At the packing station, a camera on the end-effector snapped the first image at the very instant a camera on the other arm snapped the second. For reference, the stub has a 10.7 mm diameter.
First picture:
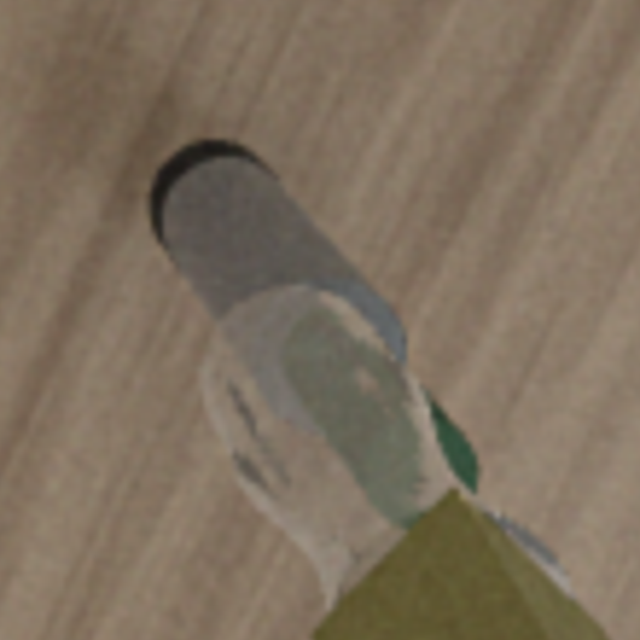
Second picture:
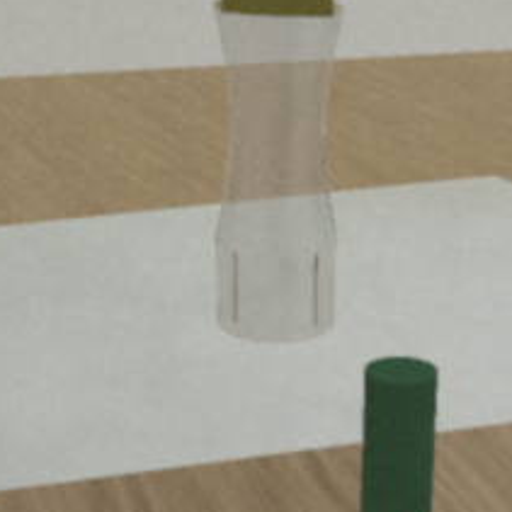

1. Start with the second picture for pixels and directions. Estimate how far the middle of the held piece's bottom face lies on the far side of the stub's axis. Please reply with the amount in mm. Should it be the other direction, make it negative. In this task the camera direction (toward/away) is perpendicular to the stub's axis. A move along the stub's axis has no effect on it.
-1.6

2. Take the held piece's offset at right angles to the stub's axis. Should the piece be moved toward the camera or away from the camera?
away from the camera

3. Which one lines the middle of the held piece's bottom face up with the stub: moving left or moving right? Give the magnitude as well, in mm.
Right, 18.1 mm

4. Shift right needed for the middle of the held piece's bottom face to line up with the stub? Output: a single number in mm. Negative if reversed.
+18.1

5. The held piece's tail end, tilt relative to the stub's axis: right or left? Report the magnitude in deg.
0°

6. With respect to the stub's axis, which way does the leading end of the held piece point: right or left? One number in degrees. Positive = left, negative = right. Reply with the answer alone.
0
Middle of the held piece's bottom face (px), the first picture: [292, 377]
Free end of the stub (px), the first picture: [421, 474]
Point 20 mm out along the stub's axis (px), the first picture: [499, 574]
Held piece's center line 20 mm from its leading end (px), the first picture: [356, 475]
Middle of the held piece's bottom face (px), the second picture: [275, 321]
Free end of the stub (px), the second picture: [401, 370]
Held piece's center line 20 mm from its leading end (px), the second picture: [277, 184]
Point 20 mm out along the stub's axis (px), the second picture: [406, 237]
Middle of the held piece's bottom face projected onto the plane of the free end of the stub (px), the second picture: [275, 371]
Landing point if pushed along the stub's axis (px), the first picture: [271, 346]
